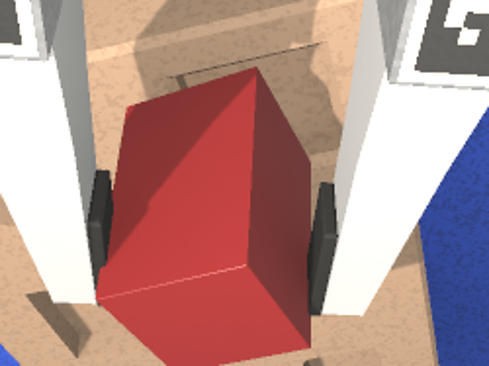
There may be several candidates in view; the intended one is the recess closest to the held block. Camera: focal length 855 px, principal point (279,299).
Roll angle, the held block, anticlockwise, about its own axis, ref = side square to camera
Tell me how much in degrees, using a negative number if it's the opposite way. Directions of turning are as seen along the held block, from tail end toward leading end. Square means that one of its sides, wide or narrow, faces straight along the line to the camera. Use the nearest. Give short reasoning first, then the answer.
Across its leading end, its midline runs from (161,152) to (285,116)
Square to the camera, that would run from (152,128) to (290,141)
So it's rolled about 29° anticlockwise
Answer: 29

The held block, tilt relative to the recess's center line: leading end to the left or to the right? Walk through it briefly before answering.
Leading end at (221,134)
30 mm back along its center line: (212,262)
If it were straight, that would be at (227,257)
The difference has a component of 15.4 px to the left
At about 5.81 px/mm, that's 15.4 / 5.81 = 2.7 mm
Its tail end leans asin(2.7 / 30) = 5° that way, so its leading end points to the right
Answer: right

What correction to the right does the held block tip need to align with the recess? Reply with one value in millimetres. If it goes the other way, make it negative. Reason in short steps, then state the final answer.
Leading end at (221,134), recess at (263,121)
Gap along the axis ≈ 3.5 mm
Pushed straight in, it lands at (221,122)
Its miss has a component of 42.3 px to the left
Scale that way ≈ 5.13 px/mm
Offset = 42.3 / 5.13 = 8.2 mm
Answer: 8.2

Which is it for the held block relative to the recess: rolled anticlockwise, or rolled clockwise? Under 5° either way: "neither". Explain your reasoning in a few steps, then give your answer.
Across its leading end, its midline runs from (161,152) to (285,116)
Matched to the recess, that would run from (156,144) to (289,125)
So it's rolled about 10° anticlockwise
Answer: anticlockwise

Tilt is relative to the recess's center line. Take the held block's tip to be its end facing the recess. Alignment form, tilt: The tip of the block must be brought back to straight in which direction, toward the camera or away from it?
The tip must be brought back 2° away from the camera.

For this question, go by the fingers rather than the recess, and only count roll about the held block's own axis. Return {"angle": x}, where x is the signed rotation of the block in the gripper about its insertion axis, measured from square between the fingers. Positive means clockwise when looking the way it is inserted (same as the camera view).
{"angle": -28}

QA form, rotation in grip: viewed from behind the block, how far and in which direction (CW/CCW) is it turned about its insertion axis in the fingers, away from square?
28° CCW
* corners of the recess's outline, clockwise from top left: (175,84), (319,52), (342,155), (216,181)
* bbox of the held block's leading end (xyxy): [126, 65, 310, 192]
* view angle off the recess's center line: 43°
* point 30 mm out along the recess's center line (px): (273,240)
